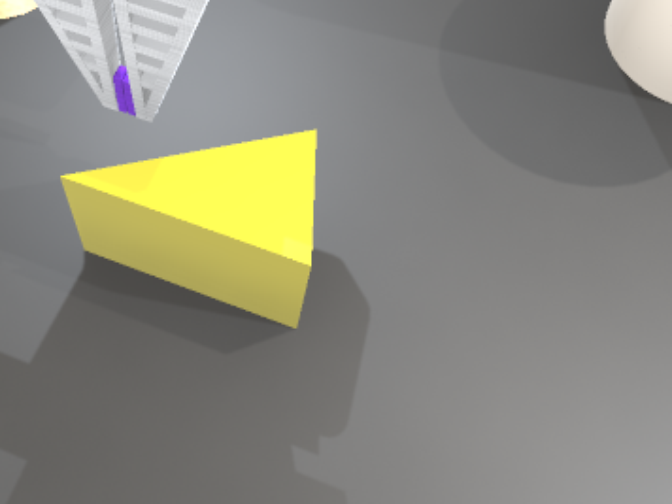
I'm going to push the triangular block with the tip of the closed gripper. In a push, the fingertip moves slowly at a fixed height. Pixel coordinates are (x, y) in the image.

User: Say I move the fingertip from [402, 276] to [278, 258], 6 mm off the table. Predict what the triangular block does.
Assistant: It slides along with almost no turn.
